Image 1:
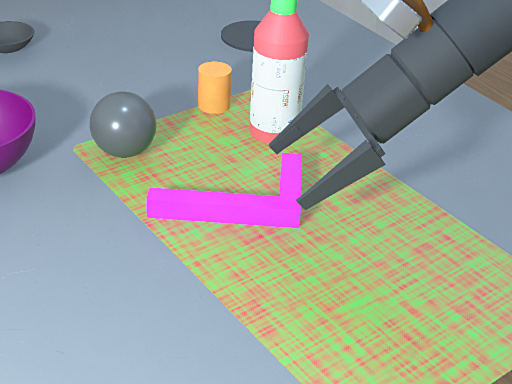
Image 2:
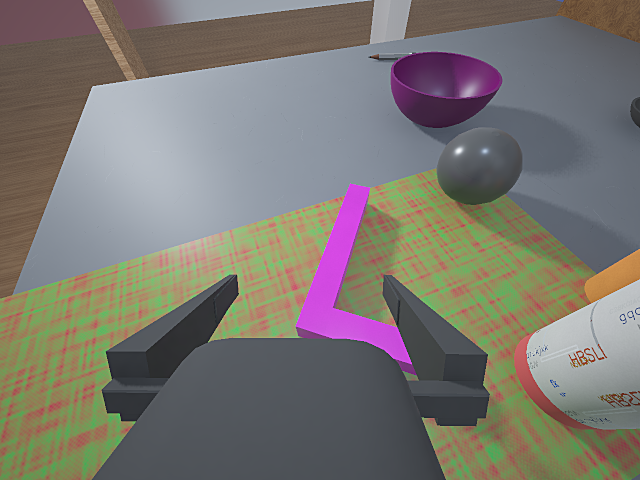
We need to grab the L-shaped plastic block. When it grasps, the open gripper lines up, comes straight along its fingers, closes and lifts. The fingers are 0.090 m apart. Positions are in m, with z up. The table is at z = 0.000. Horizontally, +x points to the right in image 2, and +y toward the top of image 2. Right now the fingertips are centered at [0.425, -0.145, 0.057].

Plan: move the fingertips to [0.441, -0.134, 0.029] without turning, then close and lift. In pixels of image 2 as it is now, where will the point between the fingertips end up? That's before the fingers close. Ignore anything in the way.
[333, 288]

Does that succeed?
No
